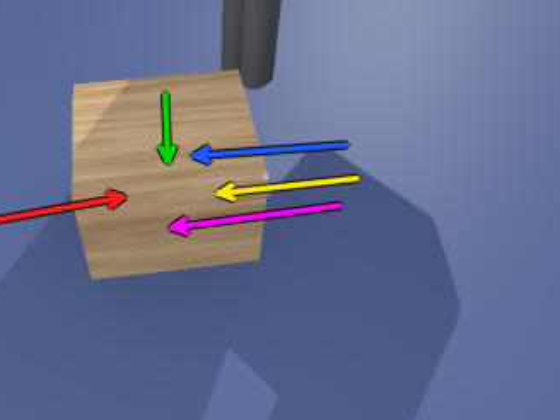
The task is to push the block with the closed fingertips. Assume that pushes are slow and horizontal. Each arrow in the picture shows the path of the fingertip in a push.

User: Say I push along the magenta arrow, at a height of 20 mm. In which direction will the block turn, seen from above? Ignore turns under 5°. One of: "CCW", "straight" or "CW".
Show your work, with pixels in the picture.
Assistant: The push goes from (339, 205) to (172, 227).
In the picture, it goes mostly left.
The center of mass is at (166, 172). Projected to the push's height, it's at (165, 167).
The push's line passes below the center of mass.
Pushing left, below the center of mass, turns it clockwise.
Answer: CW
